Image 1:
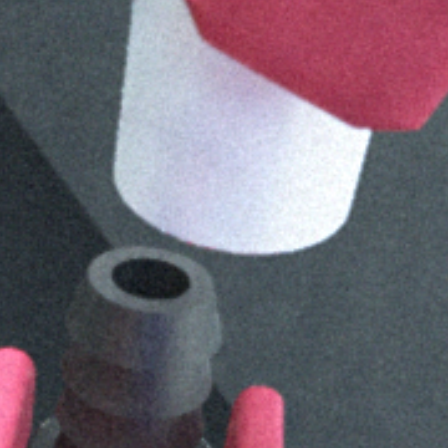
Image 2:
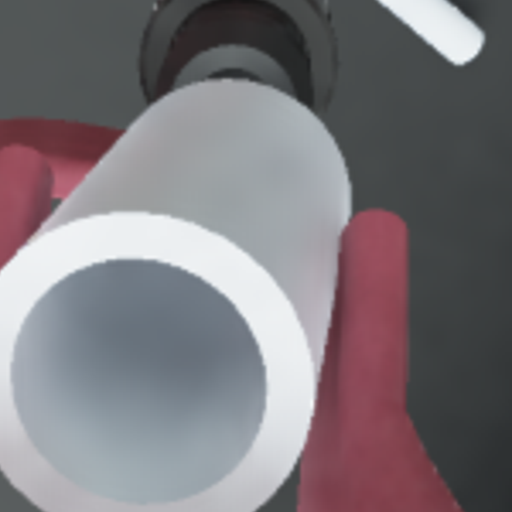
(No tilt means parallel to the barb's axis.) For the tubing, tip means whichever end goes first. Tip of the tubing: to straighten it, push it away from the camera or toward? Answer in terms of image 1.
Toward

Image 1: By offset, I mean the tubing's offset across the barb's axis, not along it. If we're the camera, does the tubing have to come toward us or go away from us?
toward us

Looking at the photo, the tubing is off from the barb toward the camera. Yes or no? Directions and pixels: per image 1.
No

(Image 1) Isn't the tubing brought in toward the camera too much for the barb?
No

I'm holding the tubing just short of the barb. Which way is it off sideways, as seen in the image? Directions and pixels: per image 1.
Right.
